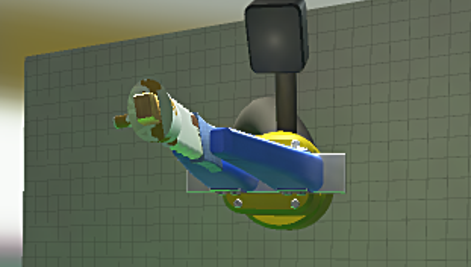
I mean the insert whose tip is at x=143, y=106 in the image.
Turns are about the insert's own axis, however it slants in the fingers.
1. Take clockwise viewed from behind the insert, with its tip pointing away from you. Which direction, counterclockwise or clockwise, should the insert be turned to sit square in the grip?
Counterclockwise

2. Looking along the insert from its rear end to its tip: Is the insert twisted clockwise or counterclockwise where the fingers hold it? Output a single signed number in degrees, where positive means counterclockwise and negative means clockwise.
-9.7
